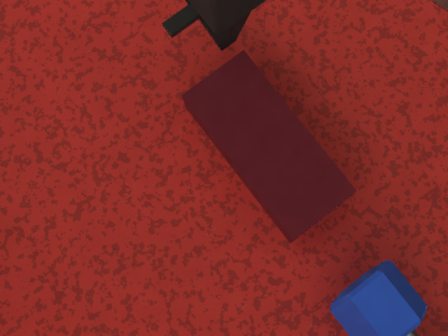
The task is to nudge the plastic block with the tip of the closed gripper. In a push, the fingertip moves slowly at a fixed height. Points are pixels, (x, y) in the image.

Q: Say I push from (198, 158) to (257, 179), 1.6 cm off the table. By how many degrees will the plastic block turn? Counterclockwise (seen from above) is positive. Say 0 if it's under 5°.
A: 10
